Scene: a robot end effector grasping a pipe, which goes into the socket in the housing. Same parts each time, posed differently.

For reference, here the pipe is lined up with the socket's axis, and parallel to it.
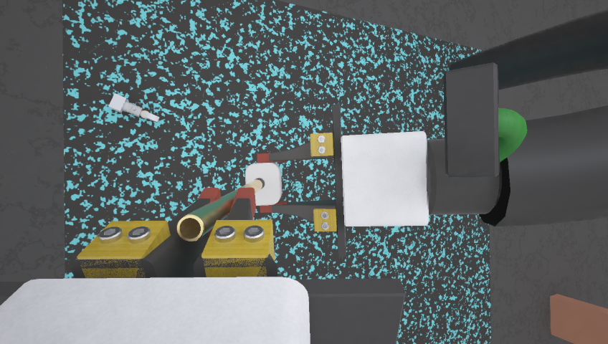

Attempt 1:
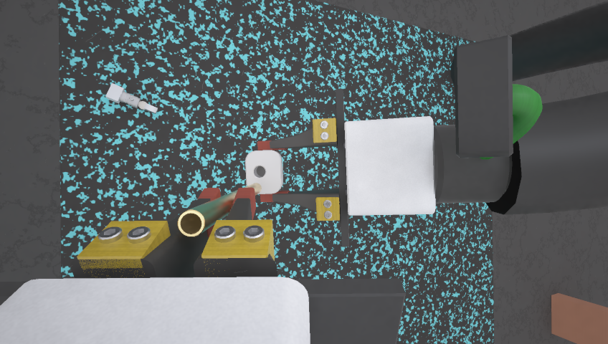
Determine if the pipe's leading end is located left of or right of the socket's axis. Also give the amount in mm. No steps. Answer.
2 mm left
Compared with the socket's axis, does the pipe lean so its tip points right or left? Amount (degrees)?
0 degrees
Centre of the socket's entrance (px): (259, 171)
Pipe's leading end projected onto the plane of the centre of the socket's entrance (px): (256, 187)
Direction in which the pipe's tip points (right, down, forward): [-0.01, -0.02, 1.00]

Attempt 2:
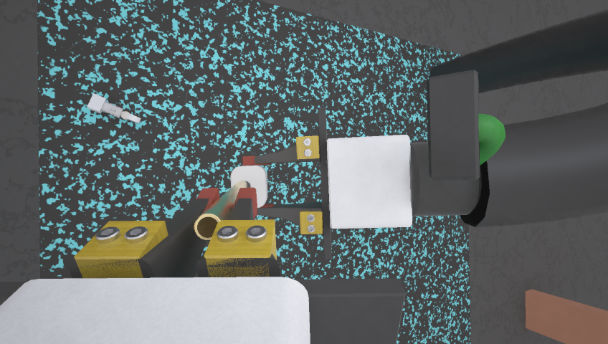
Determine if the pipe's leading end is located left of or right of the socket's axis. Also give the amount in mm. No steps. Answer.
1 mm left
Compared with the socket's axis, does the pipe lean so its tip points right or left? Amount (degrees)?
4 degrees left
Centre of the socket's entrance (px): (244, 186)
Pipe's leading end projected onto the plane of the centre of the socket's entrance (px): (243, 184)
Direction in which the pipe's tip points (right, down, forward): [-0.12, -0.05, 0.99]

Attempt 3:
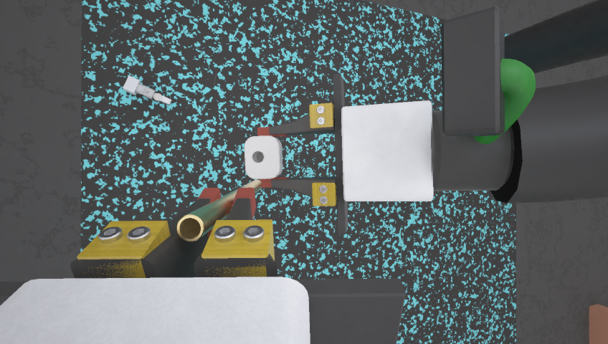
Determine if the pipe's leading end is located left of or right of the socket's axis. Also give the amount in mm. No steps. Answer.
1 mm right
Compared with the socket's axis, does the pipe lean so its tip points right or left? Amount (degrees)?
5 degrees left
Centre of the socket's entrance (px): (257, 157)
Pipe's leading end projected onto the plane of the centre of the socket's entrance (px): (259, 184)
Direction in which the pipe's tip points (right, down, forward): [0.00, -0.05, 1.00]

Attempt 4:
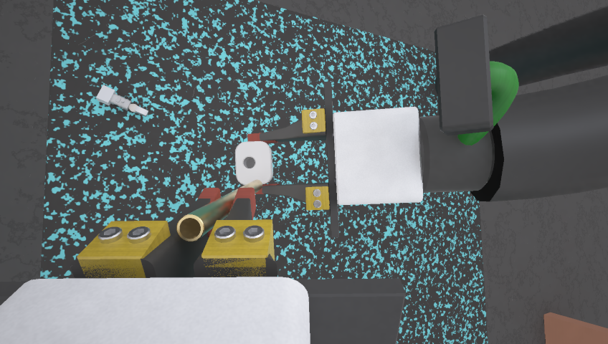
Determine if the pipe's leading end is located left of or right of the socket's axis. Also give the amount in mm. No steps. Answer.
6 mm right
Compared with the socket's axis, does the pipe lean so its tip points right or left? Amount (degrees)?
2 degrees right
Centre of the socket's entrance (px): (249, 162)
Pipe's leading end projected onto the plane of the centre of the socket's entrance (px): (257, 185)
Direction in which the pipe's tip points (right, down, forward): [0.00, -0.05, 1.00]

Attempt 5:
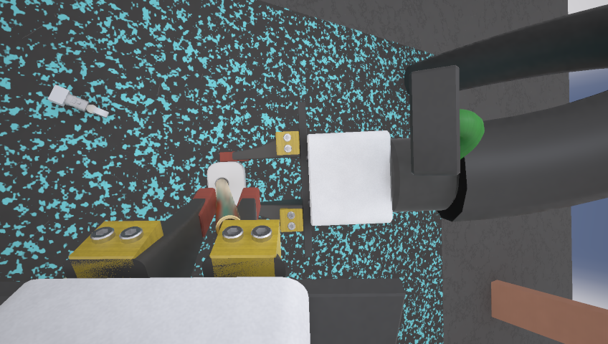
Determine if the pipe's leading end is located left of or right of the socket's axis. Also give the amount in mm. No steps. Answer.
0 mm
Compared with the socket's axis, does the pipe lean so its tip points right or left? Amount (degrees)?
8 degrees left
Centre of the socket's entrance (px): (222, 183)
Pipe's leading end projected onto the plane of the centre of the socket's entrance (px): (222, 183)
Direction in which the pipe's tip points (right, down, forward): [-0.26, -0.06, 0.96]

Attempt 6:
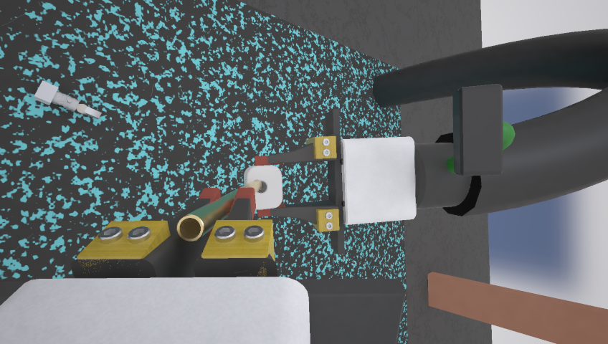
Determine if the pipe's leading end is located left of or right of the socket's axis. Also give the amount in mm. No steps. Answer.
4 mm left
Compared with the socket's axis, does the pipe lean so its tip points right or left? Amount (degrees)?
18 degrees right
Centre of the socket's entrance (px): (261, 187)
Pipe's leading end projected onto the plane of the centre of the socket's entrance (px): (256, 184)
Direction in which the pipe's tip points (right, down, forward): [0.00, -0.05, 1.00]

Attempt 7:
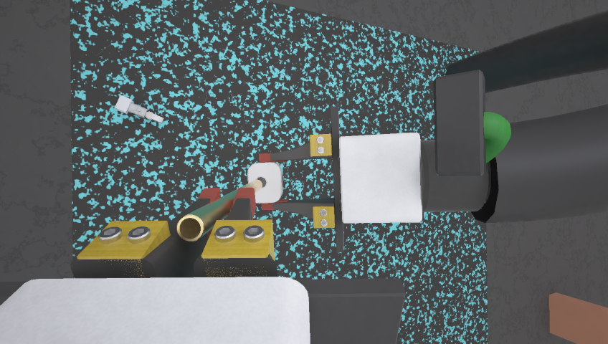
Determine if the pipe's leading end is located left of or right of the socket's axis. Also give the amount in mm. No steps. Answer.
0 mm
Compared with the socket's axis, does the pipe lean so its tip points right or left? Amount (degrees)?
0 degrees
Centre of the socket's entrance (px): (260, 182)
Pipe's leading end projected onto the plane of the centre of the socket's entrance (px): (260, 182)
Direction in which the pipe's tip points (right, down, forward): [0.00, -0.05, 1.00]
